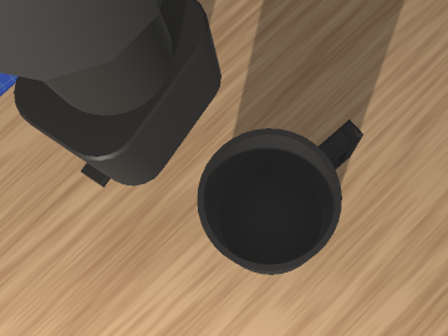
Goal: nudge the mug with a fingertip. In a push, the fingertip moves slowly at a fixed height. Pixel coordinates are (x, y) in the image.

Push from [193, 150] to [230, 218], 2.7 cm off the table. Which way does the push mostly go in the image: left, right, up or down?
down

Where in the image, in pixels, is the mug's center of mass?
[277, 205]

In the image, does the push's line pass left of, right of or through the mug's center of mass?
Left of it

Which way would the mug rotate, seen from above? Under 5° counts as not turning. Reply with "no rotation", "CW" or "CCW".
CCW
